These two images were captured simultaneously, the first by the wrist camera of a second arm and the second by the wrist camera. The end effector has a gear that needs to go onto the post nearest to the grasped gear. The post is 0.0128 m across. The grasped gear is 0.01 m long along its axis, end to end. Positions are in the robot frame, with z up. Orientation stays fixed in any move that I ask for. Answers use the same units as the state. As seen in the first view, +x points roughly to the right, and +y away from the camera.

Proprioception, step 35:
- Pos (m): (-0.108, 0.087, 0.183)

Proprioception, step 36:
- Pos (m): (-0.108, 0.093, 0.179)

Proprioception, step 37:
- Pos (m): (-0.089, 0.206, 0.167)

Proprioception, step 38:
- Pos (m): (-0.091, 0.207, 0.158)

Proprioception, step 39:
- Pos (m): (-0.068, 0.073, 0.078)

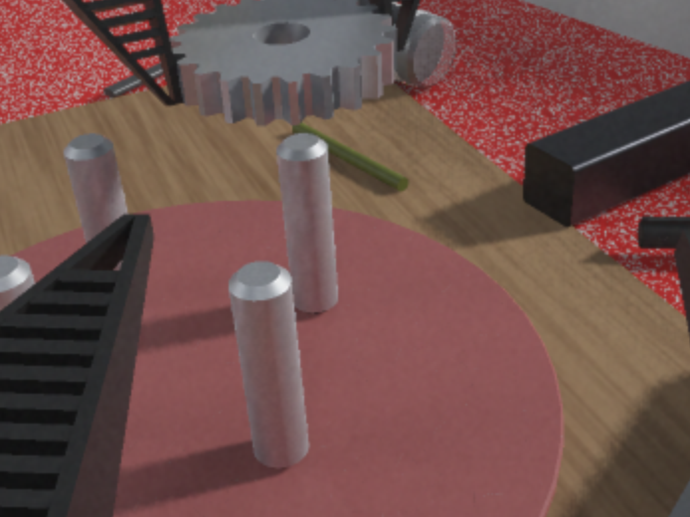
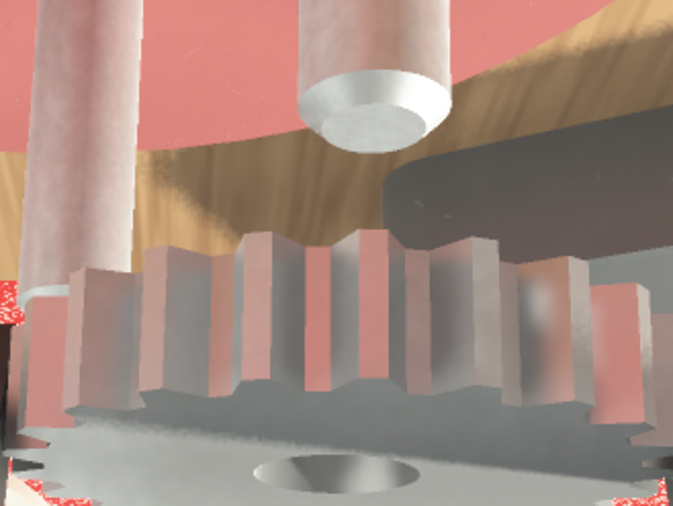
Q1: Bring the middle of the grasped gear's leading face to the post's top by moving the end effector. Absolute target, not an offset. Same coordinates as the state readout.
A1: (-0.066, 0.076, 0.058)

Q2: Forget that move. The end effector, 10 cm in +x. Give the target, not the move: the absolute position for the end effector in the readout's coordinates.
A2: (0.032, 0.073, 0.078)
